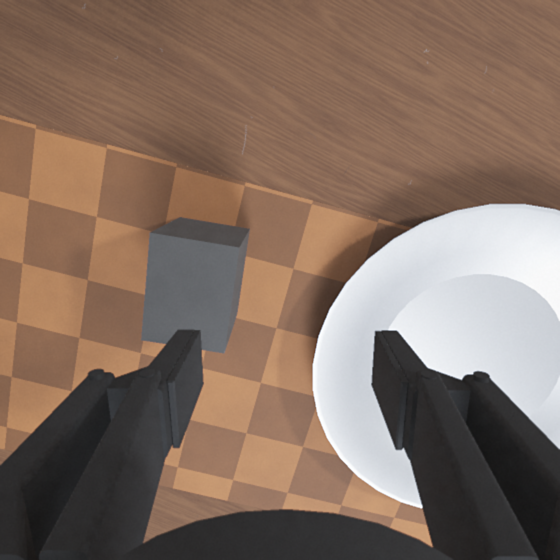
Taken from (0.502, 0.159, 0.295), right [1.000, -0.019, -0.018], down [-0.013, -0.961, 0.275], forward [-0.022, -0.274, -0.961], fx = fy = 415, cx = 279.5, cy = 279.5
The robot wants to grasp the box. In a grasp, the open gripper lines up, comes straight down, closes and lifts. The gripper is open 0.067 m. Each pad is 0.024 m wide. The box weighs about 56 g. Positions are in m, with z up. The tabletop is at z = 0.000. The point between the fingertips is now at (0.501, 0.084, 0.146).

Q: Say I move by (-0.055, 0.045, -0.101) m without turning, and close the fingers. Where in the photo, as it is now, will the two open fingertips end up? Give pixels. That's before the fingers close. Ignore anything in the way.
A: (138, 214) and (249, 214)

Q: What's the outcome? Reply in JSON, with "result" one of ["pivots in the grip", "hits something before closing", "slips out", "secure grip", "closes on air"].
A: {"result": "slips out"}
